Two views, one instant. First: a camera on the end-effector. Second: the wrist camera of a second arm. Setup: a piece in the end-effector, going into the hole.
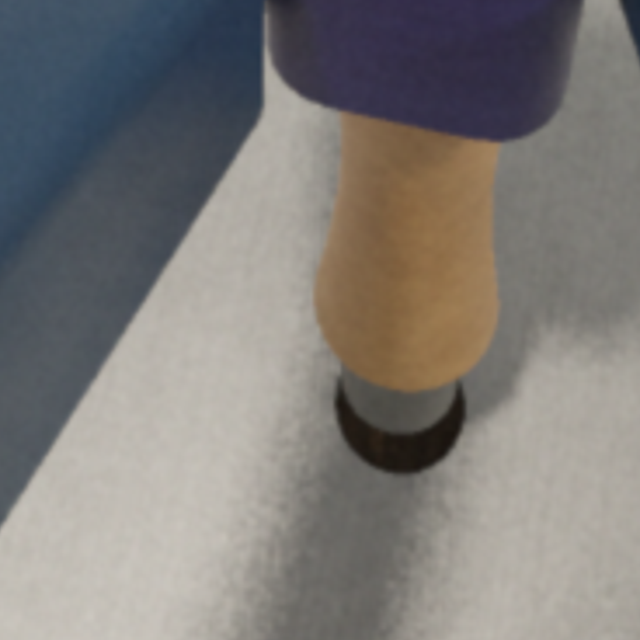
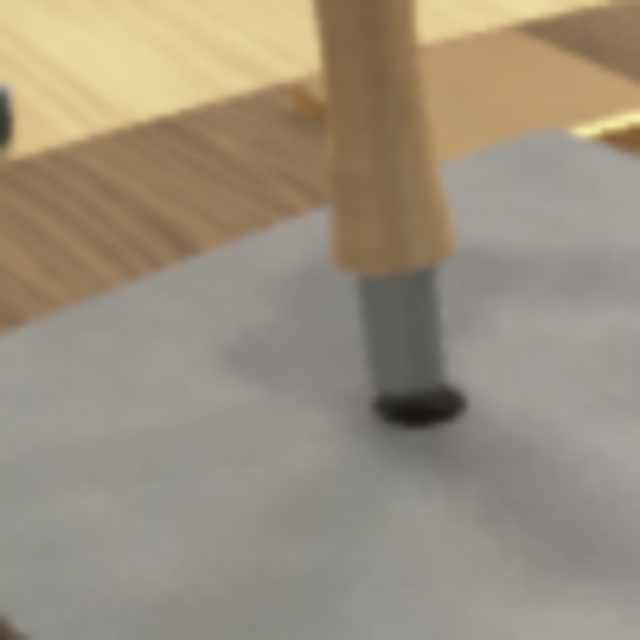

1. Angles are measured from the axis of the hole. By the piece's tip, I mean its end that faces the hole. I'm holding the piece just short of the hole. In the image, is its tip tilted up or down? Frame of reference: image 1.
Down
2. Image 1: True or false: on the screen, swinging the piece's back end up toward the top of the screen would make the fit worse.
True
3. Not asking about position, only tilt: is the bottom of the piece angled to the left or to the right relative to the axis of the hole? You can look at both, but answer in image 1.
Left
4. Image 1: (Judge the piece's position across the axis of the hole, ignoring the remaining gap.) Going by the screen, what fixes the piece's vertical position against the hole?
Bring it lower
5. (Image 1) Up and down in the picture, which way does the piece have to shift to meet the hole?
Down
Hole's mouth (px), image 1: (399, 404)
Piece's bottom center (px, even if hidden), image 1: (399, 376)
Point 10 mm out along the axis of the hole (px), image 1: (399, 370)
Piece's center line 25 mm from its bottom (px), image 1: (411, 234)
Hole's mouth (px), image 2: (420, 404)
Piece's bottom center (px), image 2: (408, 379)
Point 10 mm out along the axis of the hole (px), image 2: (417, 321)
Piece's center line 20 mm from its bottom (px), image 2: (387, 202)
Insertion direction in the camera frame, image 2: [0.02, 0.75, 0.67]
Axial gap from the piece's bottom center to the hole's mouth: 2.7 mm
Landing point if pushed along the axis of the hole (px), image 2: (409, 401)
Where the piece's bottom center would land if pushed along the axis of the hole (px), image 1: (399, 385)
